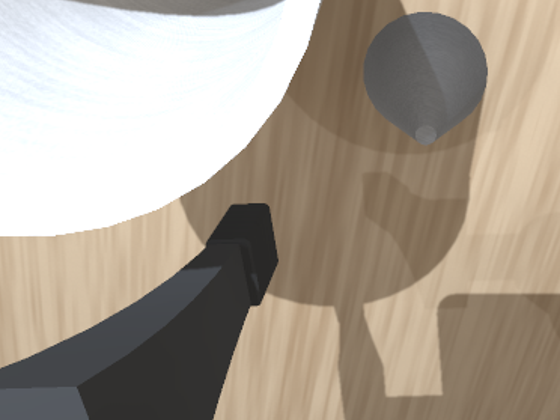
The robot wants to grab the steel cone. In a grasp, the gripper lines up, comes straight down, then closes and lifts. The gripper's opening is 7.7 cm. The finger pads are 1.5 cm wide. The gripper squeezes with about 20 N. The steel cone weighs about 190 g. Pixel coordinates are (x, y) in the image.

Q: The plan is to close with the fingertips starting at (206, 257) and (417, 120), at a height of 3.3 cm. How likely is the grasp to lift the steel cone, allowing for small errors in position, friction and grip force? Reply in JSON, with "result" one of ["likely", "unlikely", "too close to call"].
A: {"result": "unlikely"}
